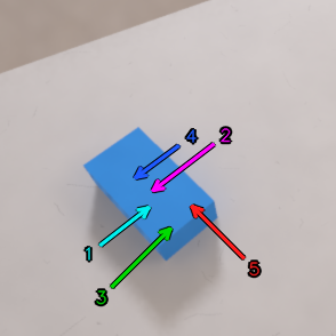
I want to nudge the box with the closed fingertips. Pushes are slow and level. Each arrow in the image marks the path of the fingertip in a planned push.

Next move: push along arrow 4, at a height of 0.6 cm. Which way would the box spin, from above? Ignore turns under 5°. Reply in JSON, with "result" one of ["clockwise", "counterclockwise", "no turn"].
{"result": "counterclockwise"}
